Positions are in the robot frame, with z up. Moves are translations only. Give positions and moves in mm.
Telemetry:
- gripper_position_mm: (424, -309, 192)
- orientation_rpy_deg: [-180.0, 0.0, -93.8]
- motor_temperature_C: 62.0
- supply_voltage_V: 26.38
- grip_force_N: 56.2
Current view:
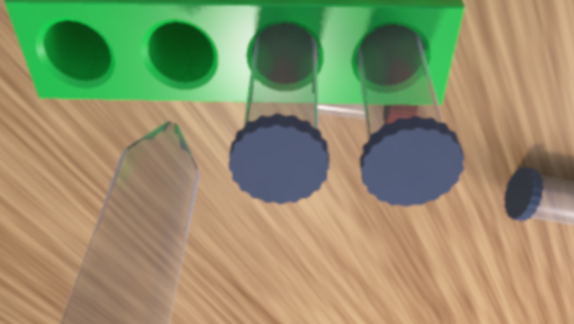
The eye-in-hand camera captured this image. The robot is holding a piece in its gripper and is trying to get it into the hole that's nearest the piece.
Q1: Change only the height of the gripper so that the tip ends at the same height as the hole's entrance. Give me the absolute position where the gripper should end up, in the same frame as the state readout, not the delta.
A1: (424, -309, 151)
